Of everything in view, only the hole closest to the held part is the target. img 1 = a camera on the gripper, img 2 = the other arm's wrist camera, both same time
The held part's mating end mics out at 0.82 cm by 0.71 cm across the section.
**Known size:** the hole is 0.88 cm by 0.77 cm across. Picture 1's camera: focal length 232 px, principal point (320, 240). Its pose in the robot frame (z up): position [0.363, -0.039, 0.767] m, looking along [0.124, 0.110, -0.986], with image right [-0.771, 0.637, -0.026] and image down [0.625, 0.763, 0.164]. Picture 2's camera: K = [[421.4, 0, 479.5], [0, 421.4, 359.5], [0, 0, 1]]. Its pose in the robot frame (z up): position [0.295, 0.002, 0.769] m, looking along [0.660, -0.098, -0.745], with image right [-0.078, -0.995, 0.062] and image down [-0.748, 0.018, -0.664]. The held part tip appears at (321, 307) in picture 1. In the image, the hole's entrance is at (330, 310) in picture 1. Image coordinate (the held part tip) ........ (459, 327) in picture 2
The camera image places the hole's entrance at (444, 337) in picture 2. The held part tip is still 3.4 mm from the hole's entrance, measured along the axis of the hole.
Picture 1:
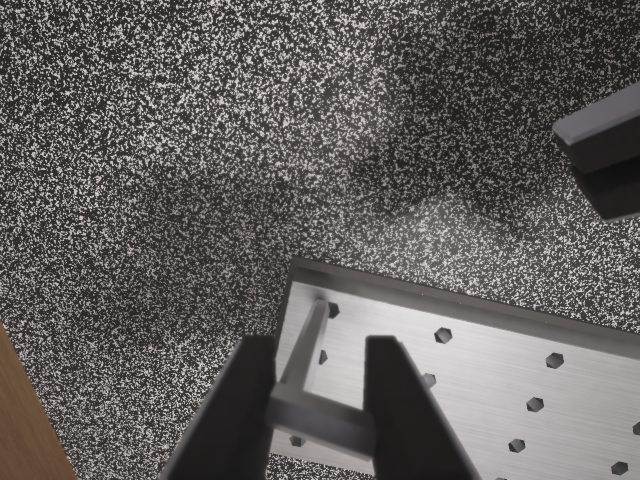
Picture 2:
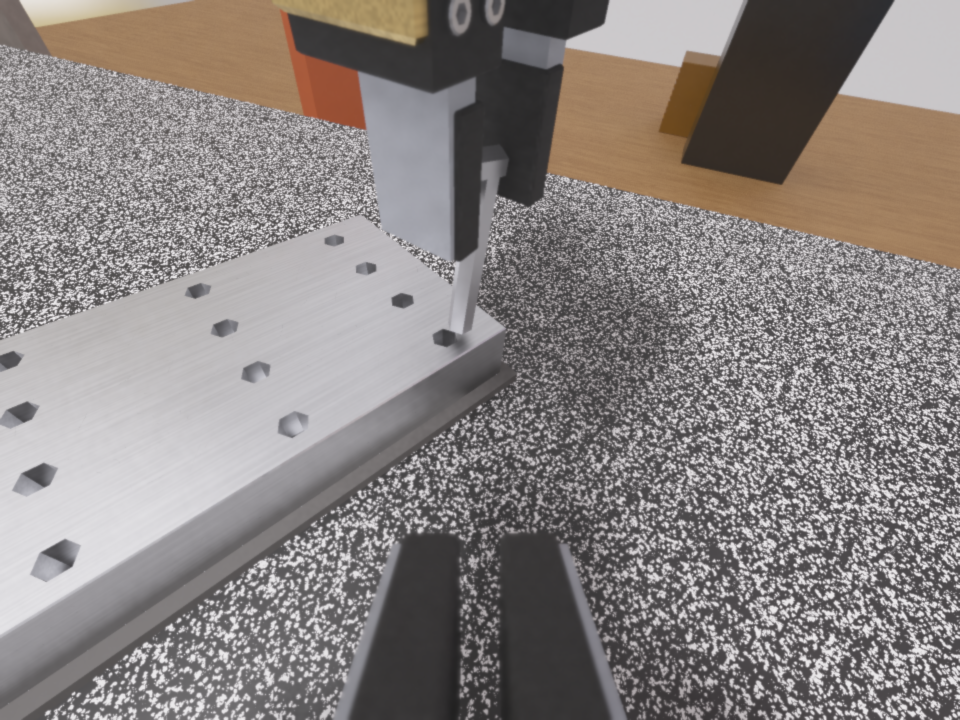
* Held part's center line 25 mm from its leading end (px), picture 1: (310, 339)
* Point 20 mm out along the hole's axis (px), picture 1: (331, 335)
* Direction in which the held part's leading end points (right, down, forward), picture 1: [0.14, -0.13, 0.98]
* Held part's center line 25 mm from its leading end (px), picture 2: (470, 260)
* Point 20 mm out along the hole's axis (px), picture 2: (444, 289)
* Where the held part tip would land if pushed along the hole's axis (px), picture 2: (459, 334)
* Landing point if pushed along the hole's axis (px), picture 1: (321, 304)
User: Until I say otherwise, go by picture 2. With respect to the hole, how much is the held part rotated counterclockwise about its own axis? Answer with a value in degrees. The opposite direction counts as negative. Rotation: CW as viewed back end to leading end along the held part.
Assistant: -1
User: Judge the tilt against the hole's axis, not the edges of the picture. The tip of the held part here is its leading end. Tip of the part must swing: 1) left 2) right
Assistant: 2
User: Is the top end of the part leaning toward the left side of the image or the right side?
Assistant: Right side
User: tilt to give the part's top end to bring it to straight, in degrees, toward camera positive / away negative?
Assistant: +4°
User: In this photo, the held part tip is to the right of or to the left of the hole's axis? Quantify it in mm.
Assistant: Right, 4.8 mm
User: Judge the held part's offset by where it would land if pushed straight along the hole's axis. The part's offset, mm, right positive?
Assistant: 4.8 mm
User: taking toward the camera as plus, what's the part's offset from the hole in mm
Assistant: -1.6 mm
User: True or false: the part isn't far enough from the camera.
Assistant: False
